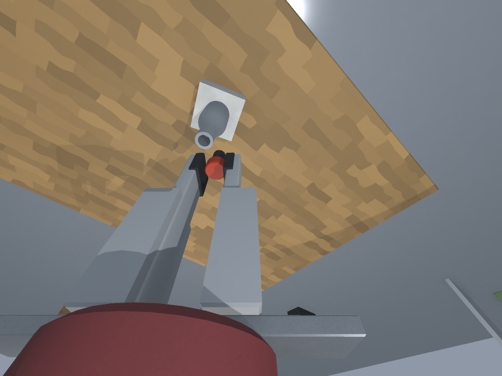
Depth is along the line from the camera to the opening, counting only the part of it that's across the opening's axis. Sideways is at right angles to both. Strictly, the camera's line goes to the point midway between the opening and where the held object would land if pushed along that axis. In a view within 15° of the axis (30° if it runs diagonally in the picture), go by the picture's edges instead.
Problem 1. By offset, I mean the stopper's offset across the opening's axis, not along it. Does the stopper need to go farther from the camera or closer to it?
Farther from the camera, by 9.3 mm.
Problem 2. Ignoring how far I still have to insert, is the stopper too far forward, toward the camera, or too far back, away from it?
It's too far forward.
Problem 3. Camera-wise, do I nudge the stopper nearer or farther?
farther
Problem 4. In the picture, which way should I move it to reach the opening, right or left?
left
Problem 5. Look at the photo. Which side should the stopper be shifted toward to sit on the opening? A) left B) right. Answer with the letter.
A
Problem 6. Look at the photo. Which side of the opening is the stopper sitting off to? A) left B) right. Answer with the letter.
B
